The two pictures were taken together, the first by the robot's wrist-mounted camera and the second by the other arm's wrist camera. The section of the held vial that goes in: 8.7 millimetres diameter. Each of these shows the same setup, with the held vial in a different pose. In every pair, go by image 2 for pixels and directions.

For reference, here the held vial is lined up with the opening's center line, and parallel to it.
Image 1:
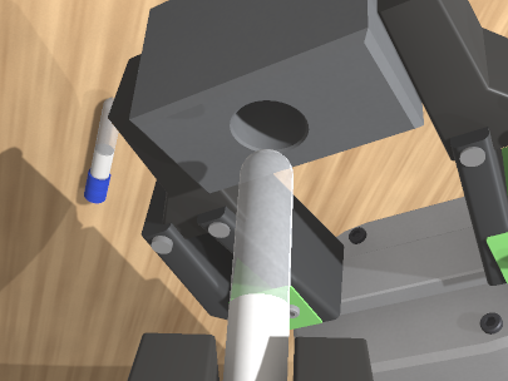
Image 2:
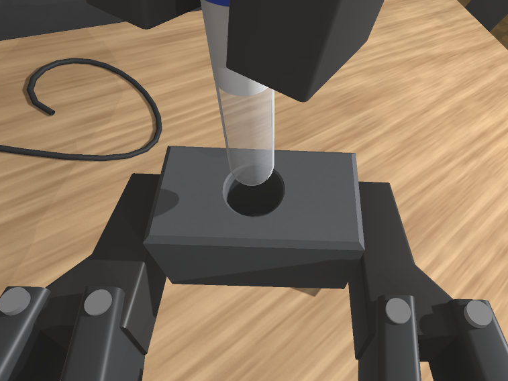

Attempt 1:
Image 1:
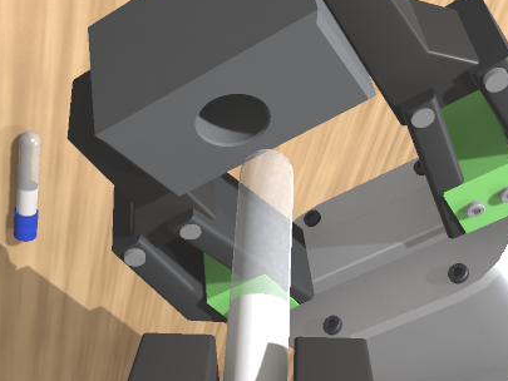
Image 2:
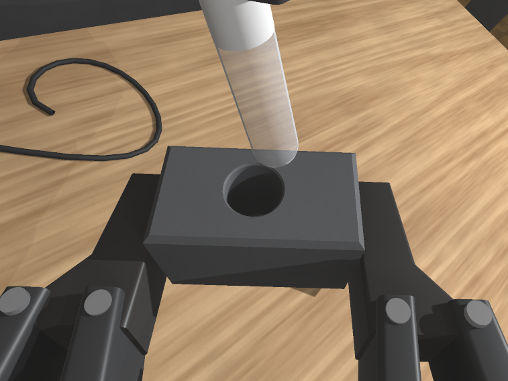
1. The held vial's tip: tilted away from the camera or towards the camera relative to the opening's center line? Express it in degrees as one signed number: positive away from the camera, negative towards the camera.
-7

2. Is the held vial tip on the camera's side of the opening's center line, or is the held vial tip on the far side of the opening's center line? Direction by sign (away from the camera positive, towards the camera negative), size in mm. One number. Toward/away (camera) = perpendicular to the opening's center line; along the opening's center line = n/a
0

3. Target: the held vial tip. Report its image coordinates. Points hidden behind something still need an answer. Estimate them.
[279, 158]

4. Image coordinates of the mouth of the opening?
[253, 188]

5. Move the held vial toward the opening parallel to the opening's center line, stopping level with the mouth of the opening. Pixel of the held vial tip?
[278, 187]

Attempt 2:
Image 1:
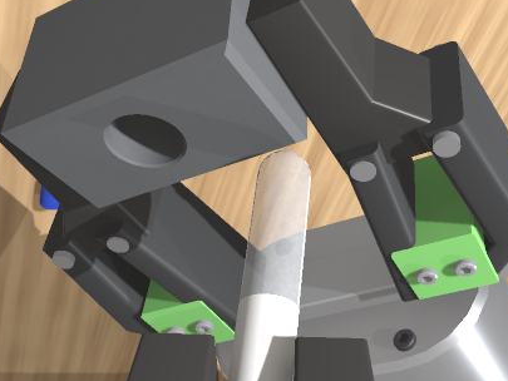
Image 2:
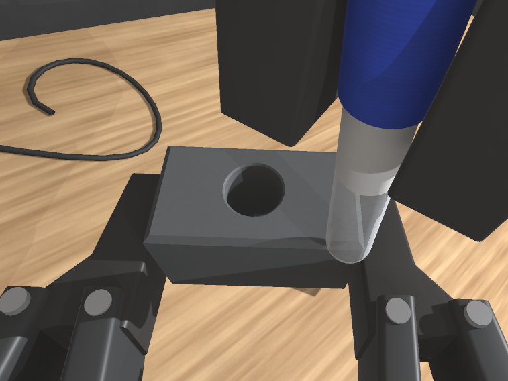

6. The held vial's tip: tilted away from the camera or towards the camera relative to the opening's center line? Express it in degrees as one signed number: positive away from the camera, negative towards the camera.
-1

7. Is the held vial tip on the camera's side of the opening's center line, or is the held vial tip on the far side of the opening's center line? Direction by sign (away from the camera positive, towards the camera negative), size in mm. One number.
-11

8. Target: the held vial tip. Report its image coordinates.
[346, 248]

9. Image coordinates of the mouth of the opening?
[253, 188]

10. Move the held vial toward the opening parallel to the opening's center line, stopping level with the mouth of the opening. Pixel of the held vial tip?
[346, 249]
